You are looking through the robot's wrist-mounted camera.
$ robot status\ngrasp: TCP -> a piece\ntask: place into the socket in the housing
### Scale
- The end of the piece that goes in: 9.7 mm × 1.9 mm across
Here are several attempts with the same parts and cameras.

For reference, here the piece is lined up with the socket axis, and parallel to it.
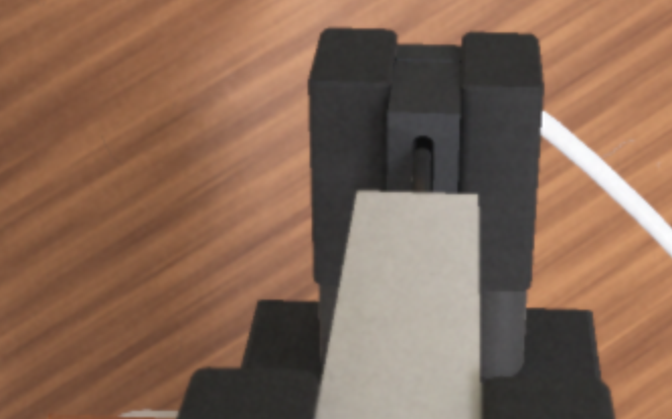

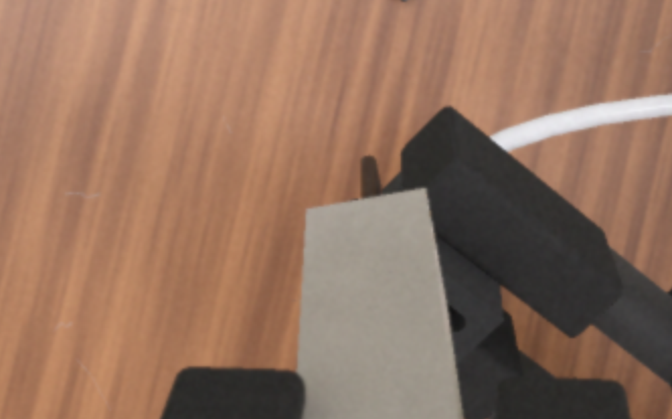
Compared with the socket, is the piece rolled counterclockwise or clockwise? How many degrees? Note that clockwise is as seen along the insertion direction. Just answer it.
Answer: 38.2° clockwise
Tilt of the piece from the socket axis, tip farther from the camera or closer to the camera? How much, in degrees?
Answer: 0.1° closer
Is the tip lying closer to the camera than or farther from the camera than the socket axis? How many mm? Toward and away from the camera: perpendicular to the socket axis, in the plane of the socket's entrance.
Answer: 15.0 mm closer
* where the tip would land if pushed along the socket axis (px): x=374, y=189

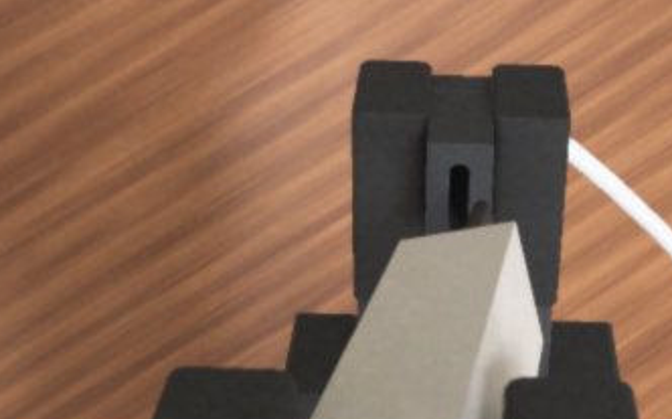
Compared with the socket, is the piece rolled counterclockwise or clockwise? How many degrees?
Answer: 15.4° counterclockwise
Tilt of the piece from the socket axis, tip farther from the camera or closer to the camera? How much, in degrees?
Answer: 7.6° farther
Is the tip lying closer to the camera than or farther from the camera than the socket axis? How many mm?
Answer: 1.7 mm closer
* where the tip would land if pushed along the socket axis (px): x=487, y=188

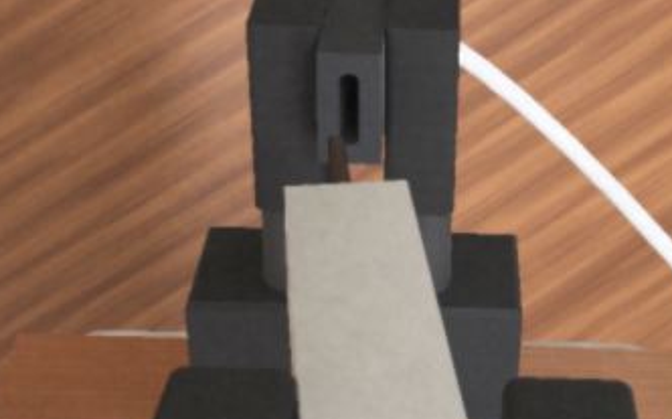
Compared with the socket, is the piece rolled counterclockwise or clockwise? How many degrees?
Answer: 0.2° counterclockwise
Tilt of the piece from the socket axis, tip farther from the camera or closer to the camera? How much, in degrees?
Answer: 1.7° farther
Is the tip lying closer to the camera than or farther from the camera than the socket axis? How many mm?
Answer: 2.0 mm closer
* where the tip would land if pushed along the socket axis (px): x=349, y=96

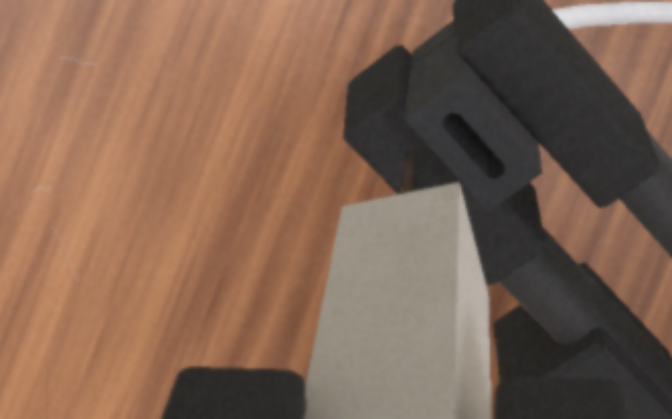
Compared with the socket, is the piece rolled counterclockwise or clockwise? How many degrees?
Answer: 26.0° clockwise
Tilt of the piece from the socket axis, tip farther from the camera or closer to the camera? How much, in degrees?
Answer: 0.0°
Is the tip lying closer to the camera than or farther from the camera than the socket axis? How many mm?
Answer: 2.4 mm farther
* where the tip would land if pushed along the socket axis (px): x=423, y=161

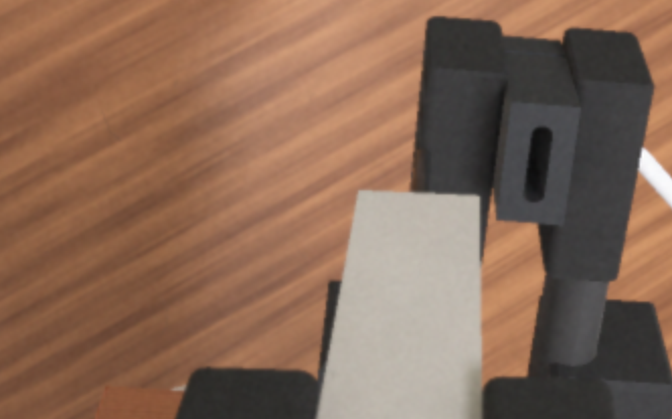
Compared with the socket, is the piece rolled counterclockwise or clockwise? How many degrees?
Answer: 2.9° counterclockwise
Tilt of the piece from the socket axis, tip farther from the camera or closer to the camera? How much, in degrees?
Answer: 0.6° farther
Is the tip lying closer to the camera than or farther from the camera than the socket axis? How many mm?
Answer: 2.2 mm closer
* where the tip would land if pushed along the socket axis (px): x=421, y=160

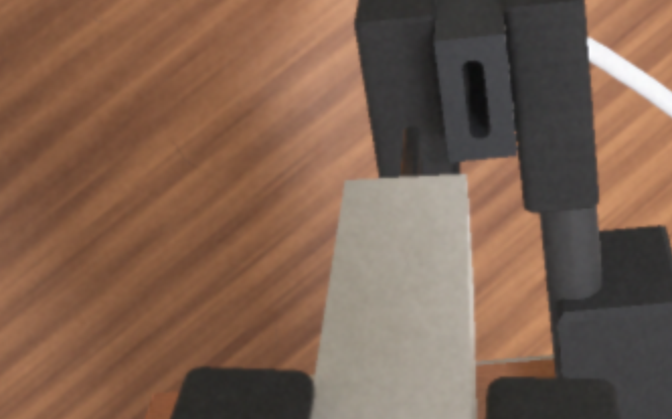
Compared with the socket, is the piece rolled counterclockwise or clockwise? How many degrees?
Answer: 3.3° clockwise
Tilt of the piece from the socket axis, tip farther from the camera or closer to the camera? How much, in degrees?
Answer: 3.1° closer
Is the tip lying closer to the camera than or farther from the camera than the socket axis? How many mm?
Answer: 4.6 mm farther
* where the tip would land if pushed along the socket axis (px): x=417, y=131

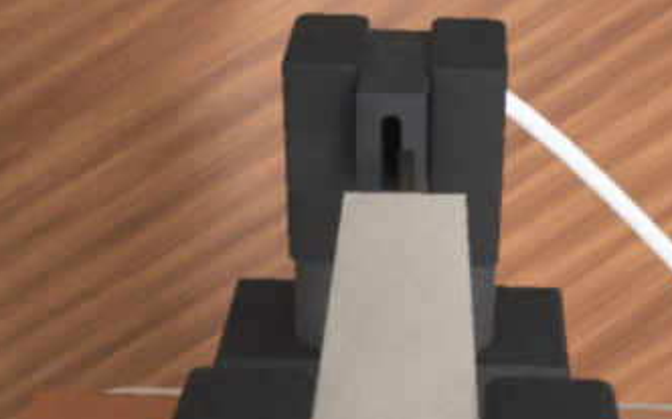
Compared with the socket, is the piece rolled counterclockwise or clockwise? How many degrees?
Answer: 0.0°
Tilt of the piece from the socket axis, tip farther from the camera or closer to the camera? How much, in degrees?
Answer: 0.4° farther
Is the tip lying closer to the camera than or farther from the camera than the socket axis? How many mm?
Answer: 0.6 mm closer
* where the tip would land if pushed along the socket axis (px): x=410, y=151
